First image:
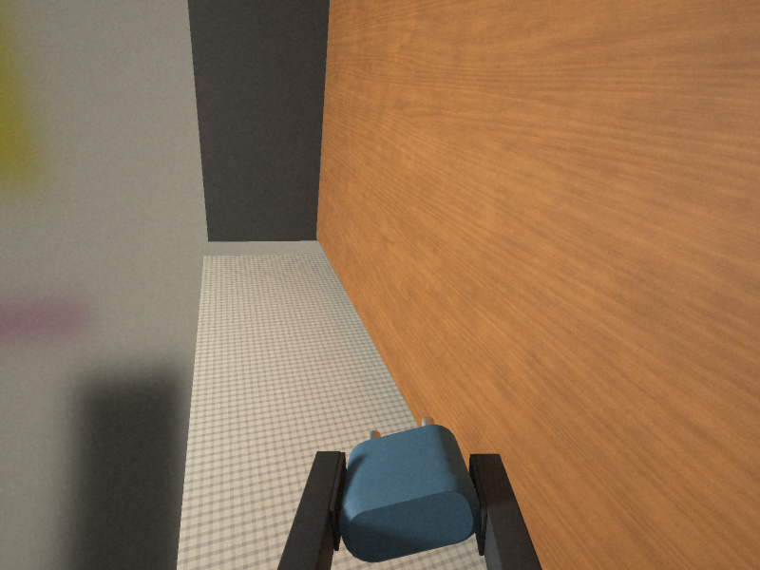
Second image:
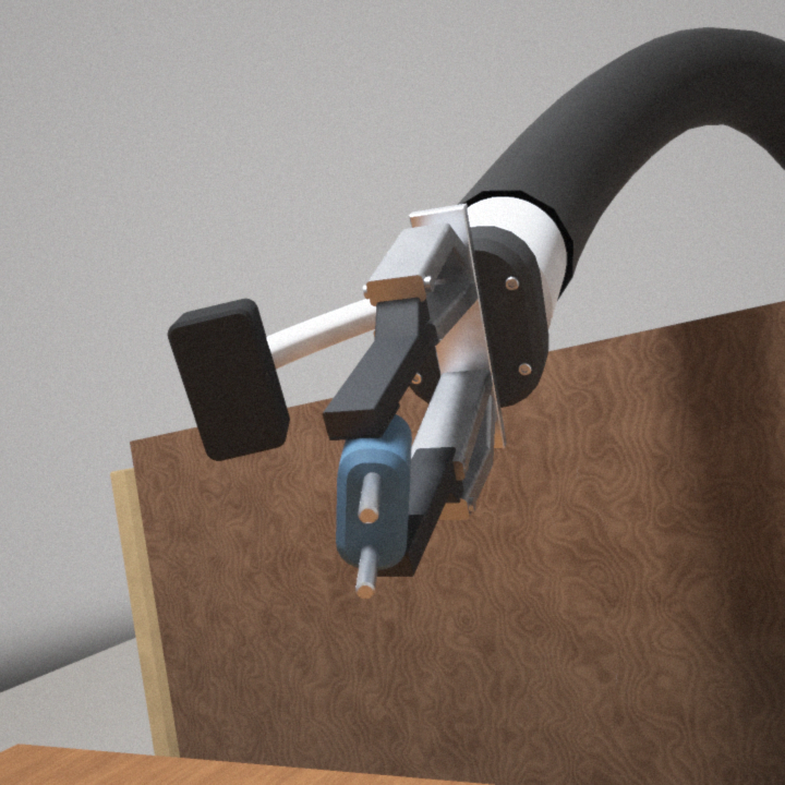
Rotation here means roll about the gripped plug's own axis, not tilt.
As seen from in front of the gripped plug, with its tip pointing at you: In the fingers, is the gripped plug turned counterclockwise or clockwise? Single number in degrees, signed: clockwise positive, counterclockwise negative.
14
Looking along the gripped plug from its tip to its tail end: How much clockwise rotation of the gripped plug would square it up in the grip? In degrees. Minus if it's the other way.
-14
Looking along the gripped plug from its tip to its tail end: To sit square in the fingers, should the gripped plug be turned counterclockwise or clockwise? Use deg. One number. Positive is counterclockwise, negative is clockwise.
14
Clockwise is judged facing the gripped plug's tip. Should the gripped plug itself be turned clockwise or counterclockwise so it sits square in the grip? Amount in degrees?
Counterclockwise, 14°
